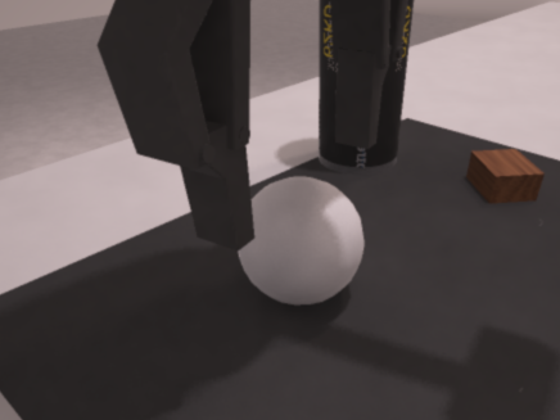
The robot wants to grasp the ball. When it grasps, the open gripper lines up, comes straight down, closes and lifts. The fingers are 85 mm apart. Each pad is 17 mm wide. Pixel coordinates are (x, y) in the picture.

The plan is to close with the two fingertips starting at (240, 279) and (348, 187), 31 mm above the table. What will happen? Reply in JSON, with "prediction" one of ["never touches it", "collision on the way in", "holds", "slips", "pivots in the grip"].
{"prediction": "holds"}
